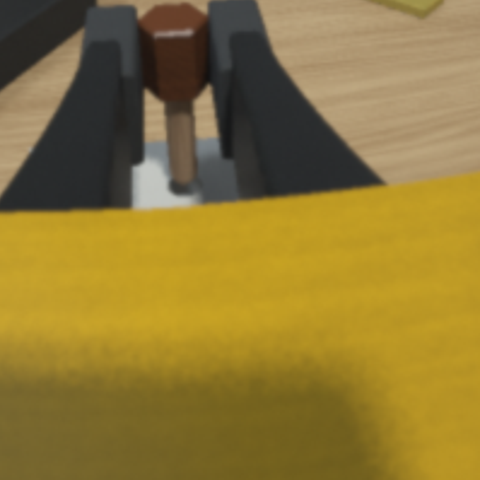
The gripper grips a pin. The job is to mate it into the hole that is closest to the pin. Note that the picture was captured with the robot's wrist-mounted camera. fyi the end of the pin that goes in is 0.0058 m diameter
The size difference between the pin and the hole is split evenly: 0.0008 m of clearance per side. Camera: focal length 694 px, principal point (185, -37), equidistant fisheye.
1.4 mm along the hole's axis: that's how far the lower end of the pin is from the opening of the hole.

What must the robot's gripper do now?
It's lined up and straight, so slide it straight in.
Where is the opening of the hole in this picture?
(184, 185)
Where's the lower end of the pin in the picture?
(184, 180)
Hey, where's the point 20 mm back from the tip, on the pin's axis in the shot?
(178, 102)
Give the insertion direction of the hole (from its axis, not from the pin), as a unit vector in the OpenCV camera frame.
[0.05, 0.91, 0.40]
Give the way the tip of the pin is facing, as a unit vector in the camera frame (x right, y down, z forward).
[0.05, 0.91, 0.40]
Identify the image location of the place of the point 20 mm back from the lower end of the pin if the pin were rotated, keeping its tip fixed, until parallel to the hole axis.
(179, 101)
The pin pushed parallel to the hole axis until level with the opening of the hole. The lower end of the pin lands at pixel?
(184, 185)
